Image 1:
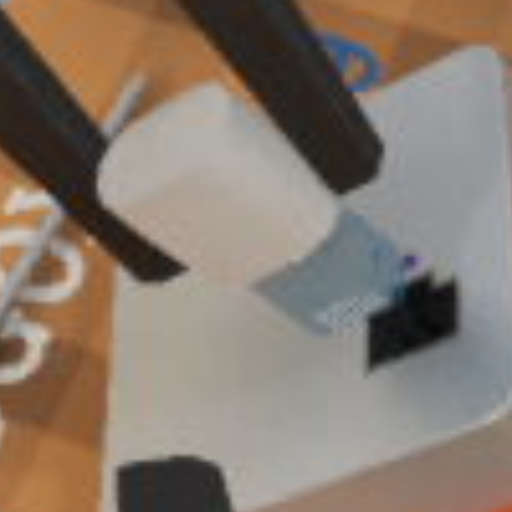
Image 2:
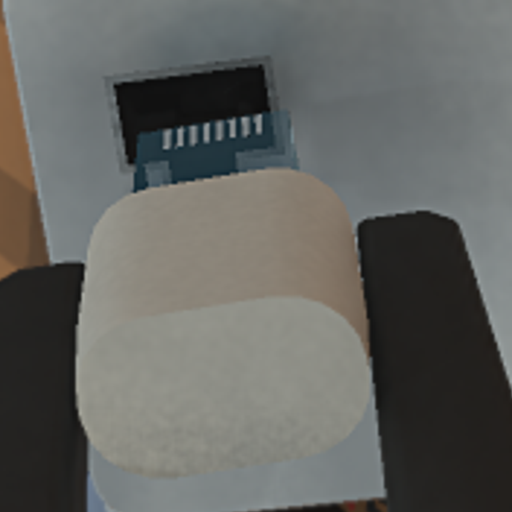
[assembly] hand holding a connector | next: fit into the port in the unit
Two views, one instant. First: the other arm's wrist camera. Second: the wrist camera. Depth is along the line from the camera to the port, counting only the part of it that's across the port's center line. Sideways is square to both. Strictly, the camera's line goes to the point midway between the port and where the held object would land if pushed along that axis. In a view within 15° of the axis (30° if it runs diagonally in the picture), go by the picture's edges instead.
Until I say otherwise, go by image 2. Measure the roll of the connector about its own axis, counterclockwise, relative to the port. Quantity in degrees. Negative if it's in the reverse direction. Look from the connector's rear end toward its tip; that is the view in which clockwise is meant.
2
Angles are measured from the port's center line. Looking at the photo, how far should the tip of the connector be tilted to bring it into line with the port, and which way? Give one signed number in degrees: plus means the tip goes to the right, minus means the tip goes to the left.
2°
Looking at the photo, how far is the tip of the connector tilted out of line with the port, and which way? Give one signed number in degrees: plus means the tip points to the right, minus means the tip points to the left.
-2°
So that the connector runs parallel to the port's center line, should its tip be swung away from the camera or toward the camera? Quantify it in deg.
0 deg
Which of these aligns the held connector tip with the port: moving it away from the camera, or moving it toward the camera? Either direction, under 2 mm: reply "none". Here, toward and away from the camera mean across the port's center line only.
none
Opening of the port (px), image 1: [413, 324]
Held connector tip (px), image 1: [362, 295]
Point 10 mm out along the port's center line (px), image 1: [360, 283]
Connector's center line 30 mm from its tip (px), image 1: [182, 161]
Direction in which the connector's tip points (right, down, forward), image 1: [0.72, 0.51, 0.47]
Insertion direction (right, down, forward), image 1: [0.70, 0.51, 0.50]
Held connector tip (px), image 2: [220, 160]
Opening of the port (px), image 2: [194, 115]
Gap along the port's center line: 6.6 mm
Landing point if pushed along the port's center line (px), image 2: [223, 126]
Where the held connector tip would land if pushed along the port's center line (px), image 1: [397, 321]
